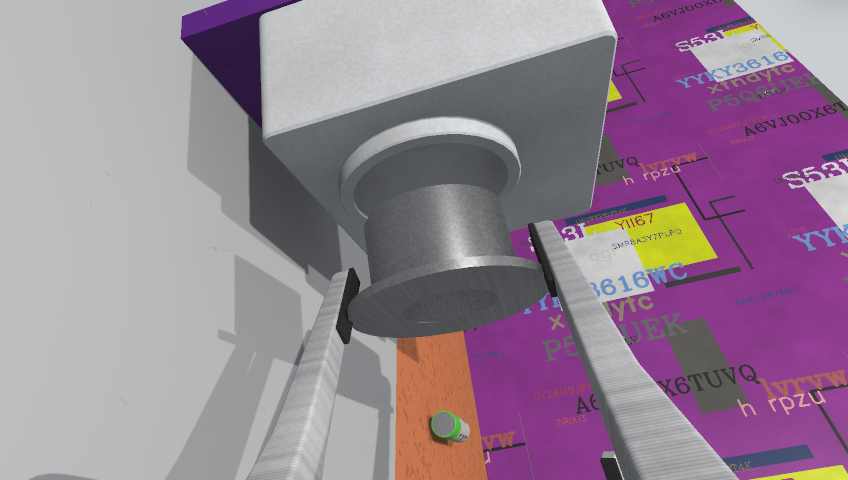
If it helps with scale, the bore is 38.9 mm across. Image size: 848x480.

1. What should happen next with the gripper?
It's lined up and straight, so slide it straight in.

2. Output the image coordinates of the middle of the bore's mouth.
(431, 191)

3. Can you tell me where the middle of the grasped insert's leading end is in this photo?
(433, 222)

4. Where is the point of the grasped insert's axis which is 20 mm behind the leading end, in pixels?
(448, 300)

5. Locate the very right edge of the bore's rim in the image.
(508, 176)

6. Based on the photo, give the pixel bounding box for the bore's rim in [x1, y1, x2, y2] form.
[353, 142, 508, 228]

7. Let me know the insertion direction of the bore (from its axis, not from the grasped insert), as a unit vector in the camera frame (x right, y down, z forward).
[-0.16, -0.90, 0.42]

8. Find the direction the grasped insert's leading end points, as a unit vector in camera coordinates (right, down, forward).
[-0.17, -0.90, 0.41]

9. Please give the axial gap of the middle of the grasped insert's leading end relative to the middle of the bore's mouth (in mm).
8.8 mm

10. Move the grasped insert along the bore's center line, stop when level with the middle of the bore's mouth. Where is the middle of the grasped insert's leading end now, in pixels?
(427, 191)

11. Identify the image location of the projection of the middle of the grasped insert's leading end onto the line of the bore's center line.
(437, 222)
